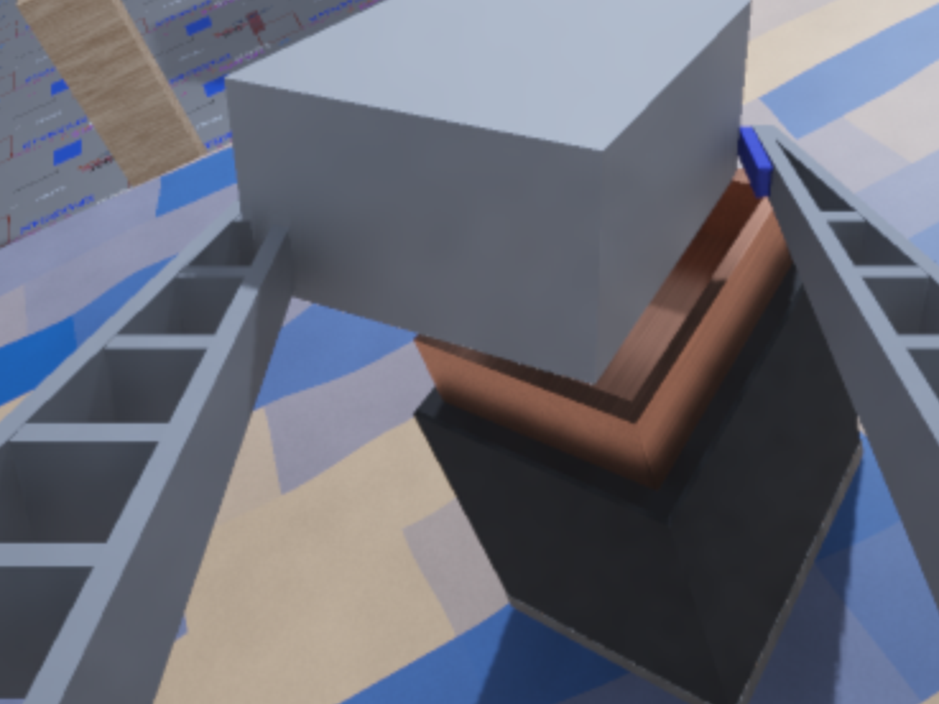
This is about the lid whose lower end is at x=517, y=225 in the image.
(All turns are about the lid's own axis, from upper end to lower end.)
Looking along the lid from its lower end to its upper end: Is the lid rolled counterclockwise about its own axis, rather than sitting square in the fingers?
yes
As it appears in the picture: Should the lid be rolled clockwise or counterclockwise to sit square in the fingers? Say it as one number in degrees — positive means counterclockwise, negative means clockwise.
26
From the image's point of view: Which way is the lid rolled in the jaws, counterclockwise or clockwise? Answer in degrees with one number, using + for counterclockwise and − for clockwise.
-26
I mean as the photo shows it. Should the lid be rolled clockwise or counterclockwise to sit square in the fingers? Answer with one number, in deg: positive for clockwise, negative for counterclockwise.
-26
